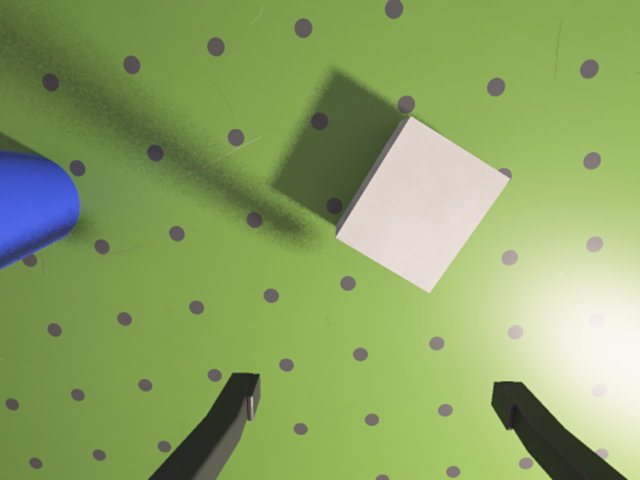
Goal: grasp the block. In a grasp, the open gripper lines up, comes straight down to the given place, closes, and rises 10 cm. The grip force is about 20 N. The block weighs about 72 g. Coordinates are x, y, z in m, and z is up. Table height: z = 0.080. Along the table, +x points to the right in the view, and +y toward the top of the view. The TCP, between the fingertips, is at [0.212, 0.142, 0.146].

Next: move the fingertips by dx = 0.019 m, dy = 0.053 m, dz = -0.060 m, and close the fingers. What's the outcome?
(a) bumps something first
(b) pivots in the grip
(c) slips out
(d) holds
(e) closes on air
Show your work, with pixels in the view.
Open fingertips: [317, 218] and [493, 221]
Their height above the table: 0.006 m
Way in: clear.
The fingers overlap it by 0.021 m from their tips.
Width at the pads: 0.061 m
Once gripped, the pads press on it about 25° from head-on.
Weight: about 72 g
Center of mass: [414, 204], 0.011 m horizontally from the middle of where it's gripped
The pads can hold that.
Answer: d
